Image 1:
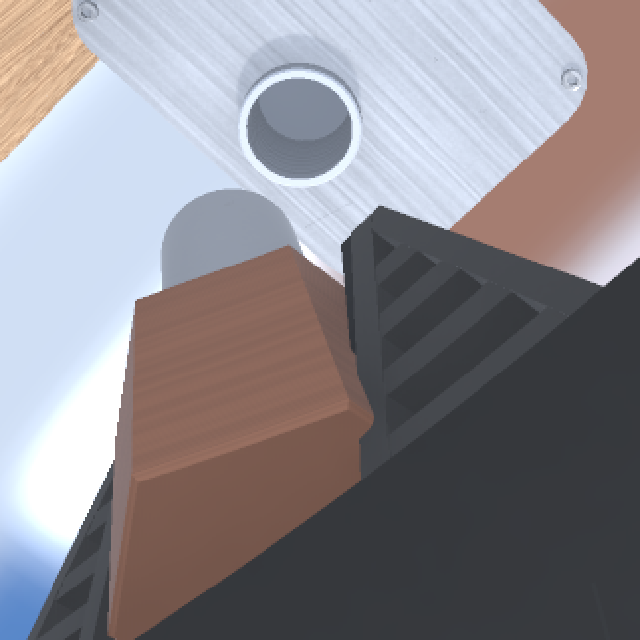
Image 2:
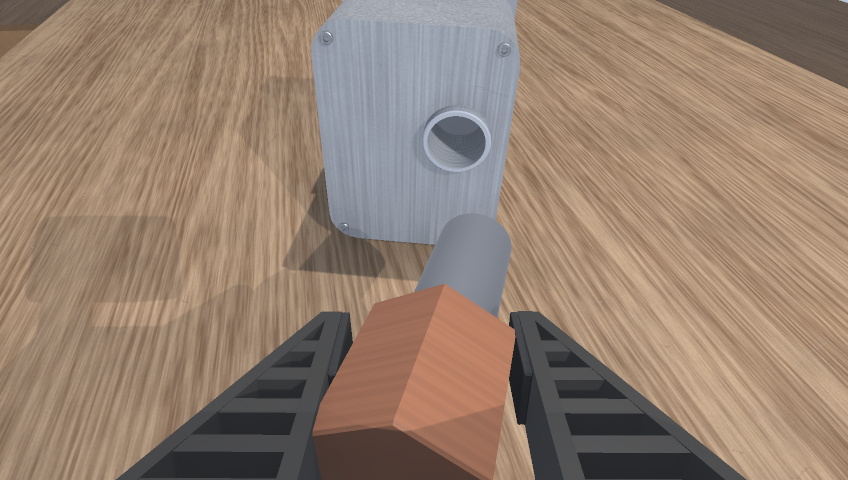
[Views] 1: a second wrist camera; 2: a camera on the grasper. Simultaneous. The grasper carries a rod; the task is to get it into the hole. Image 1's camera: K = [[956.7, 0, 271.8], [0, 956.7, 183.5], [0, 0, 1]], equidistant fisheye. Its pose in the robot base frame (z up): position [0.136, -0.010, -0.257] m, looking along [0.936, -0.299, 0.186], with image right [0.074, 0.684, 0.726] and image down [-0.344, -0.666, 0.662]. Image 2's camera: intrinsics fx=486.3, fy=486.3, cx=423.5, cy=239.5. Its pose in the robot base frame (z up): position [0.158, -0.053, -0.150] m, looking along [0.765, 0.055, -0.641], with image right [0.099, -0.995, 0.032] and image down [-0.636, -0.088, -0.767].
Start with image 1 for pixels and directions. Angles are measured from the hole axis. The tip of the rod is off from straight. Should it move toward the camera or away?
toward

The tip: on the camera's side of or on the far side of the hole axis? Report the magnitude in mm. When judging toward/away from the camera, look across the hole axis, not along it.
far side, 5 mm

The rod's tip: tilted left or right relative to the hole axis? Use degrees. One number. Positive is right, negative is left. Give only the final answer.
-10

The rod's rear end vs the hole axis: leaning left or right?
right
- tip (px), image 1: (230,254)
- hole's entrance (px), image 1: (299,129)
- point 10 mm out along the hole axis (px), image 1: (296,146)
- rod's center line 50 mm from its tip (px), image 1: (274,457)
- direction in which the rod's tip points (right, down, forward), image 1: [-0.12, -0.30, 0.95]
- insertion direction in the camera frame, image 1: [0.07, -0.34, 0.94]
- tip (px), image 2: (474,245)
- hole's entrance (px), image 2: (456,143)
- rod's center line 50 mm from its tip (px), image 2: (424,398)
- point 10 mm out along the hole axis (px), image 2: (454,158)
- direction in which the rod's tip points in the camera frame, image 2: [0.26, -0.53, 0.81]
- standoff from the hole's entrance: 48 mm
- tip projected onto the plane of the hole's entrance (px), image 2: (477,152)
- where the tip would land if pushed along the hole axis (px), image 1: (260,146)
